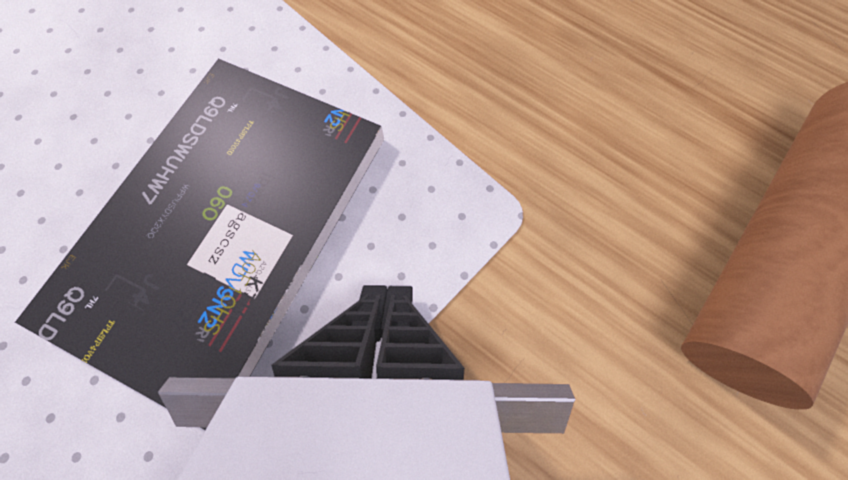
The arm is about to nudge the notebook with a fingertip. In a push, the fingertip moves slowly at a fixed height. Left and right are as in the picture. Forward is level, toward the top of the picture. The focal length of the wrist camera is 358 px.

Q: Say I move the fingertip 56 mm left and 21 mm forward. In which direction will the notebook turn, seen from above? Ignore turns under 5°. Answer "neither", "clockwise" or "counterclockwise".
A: neither

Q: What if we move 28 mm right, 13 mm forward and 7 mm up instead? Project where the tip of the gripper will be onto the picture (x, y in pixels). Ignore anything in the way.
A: (451, 258)
